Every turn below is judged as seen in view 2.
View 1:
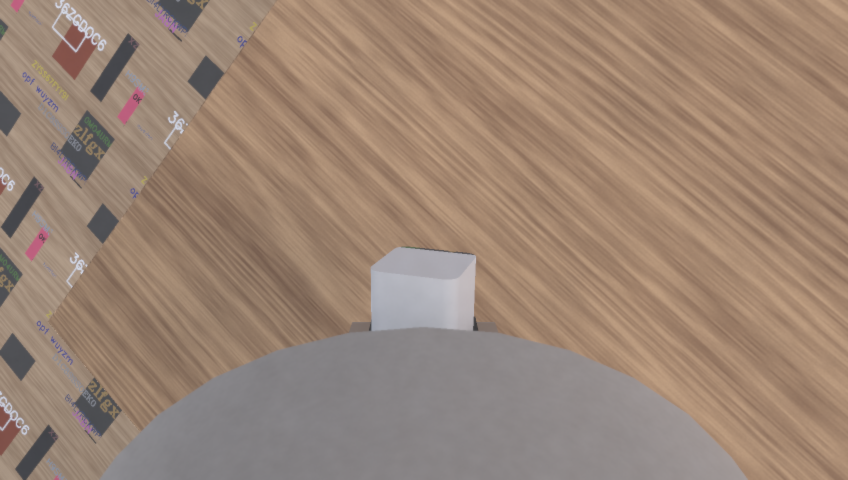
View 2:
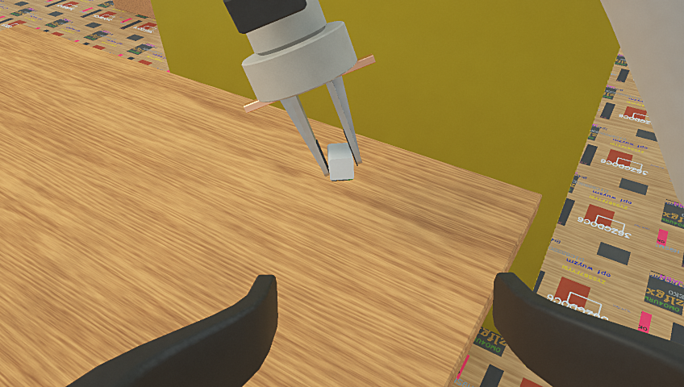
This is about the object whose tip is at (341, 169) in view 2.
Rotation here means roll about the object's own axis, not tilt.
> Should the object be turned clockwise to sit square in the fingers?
No
